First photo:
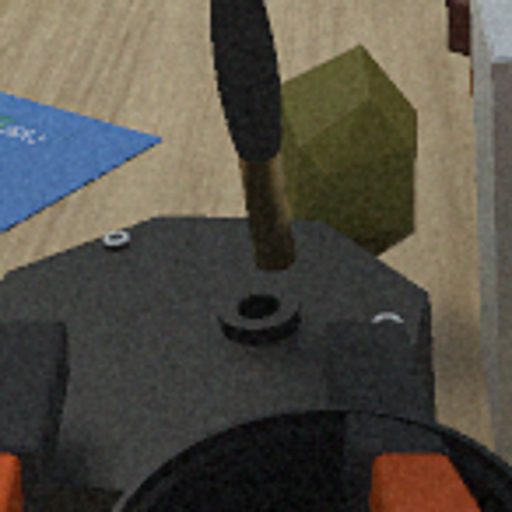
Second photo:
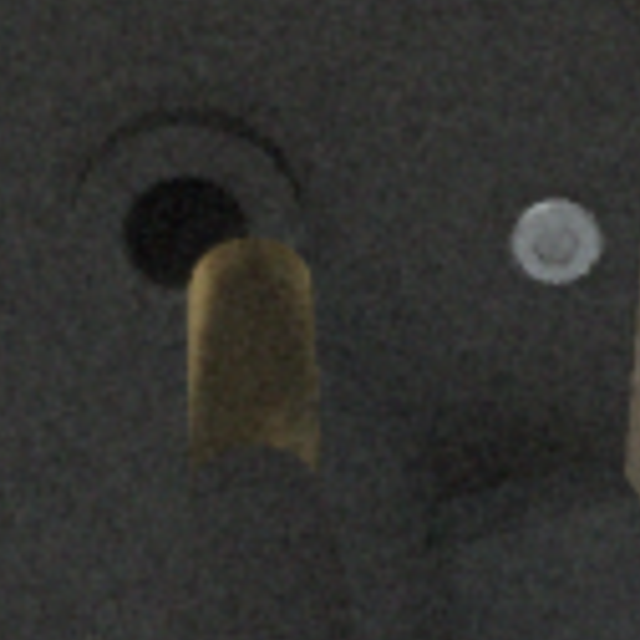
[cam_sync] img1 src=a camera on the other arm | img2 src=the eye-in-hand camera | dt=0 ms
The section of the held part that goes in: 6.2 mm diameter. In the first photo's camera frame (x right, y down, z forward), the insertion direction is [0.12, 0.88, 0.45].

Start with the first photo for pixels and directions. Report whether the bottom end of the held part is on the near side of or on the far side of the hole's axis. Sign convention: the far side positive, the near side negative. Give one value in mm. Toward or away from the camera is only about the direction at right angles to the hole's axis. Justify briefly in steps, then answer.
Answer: The first photo: tip at (275, 259), hole at (258, 306)
The second photo: tip at (251, 287), hole at (187, 237)
Let g be the gap along the axis, d the offset away from the first photo's camera, and s the offset to the right in the first photo
s ≈ 3.4 mm
In the first photo it looks 6.6 mm out along the axis: 0.84 g + 0.54 d - 0.01 s = 6.6
In the second photo it looks 2.4 mm out along the axis: 0.33 g - 0.9 d - 0.29 s = 2.4
Solving: g = 8.3 mm, d = -0.7 mm
=> -0.7

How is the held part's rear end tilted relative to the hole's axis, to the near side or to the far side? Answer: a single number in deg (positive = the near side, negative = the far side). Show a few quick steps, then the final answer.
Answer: If it were straight, the held part would be seen about 59° from end-on
It's seen about 50° from end-on
Its rear end leans 59 - 50 = 9° to the near side, so its tip points to the far side
=> 9

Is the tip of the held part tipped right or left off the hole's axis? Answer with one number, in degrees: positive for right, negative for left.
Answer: 2
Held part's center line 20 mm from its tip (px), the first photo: (259, 151)
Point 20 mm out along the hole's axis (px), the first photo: (244, 190)
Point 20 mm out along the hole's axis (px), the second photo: (180, 374)
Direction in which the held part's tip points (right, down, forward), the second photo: [-0.01, -0.49, 0.87]
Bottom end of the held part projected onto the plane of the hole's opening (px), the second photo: (252, 233)
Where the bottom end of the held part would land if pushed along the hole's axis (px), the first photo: (280, 306)

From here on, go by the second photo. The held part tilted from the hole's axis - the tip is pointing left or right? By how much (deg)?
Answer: 1° left

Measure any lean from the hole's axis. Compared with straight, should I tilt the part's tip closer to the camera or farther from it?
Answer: Farther from the camera.

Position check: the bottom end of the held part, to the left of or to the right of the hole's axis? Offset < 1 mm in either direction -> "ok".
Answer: Right

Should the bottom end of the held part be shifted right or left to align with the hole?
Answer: Left
